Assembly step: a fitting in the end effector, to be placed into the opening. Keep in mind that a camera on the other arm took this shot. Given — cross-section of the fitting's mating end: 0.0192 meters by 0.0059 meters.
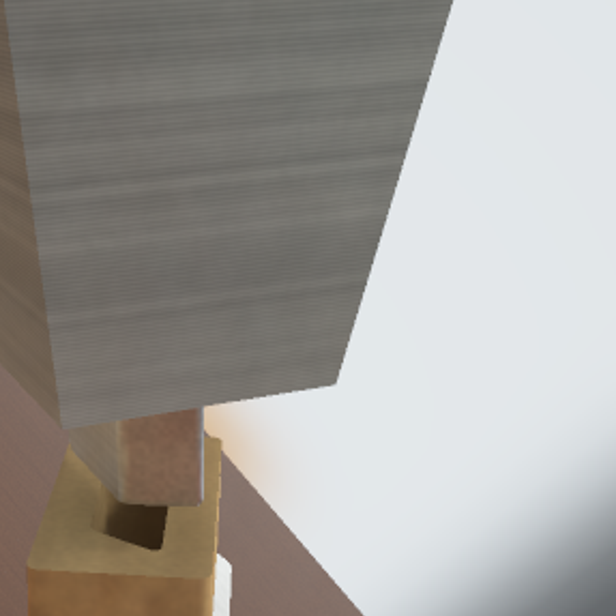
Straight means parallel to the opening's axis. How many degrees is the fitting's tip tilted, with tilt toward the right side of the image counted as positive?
2°

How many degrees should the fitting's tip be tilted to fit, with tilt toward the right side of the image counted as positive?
-2°

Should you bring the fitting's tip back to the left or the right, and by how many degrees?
The left, 2°

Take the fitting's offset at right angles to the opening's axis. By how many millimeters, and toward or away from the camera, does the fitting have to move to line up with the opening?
2.7 mm away from the camera.

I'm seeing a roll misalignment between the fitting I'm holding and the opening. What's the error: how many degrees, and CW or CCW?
27° CCW

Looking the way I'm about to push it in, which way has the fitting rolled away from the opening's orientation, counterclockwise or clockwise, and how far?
Counterclockwise, 27°.

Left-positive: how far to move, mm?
-0.7 mm

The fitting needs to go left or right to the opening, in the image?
Right
